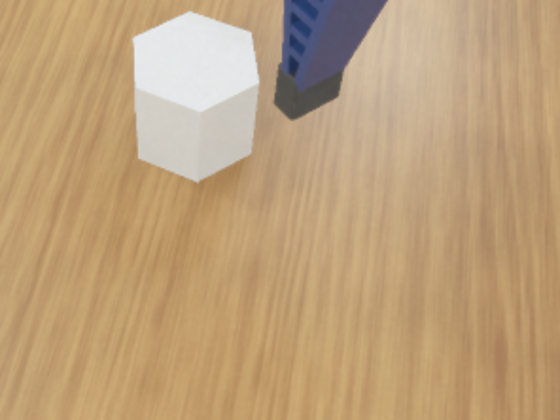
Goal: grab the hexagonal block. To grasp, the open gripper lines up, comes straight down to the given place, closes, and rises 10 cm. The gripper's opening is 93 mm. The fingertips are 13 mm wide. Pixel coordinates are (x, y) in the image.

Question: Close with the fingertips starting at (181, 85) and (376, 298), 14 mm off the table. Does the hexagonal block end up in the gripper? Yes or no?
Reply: No
